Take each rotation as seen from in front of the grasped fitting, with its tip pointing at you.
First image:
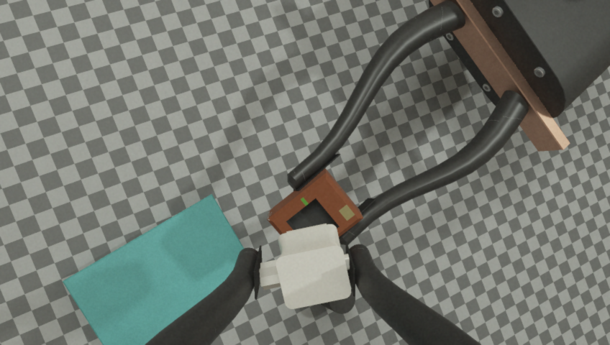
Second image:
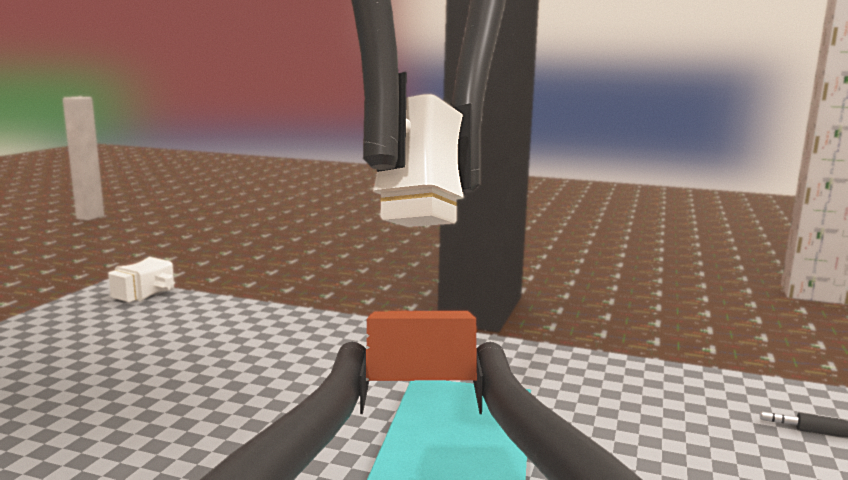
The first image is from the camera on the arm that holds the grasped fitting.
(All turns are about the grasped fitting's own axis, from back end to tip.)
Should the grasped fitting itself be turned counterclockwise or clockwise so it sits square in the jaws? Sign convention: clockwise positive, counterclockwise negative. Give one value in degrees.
-10.1
